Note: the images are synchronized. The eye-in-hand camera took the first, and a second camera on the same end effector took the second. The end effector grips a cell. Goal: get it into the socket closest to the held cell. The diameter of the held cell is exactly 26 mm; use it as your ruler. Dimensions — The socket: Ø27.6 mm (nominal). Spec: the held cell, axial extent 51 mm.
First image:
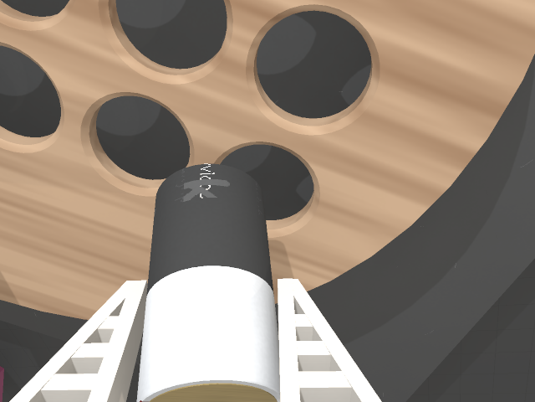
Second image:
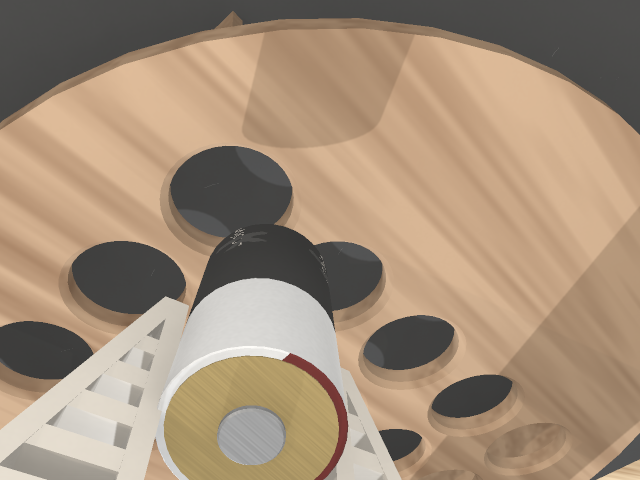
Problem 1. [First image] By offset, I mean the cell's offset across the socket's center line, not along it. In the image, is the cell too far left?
Yes
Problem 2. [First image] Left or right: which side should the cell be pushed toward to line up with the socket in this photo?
right
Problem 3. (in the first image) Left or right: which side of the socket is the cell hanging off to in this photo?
left
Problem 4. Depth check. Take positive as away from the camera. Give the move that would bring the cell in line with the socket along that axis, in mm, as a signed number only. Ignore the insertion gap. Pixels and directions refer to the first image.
+2.4
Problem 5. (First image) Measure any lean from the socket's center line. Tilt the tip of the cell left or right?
Right
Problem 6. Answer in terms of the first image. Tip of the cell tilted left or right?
Left
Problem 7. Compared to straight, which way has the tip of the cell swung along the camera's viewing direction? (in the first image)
Toward the camera
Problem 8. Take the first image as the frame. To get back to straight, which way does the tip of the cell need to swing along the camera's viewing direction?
Away from the camera
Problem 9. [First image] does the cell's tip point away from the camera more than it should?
no
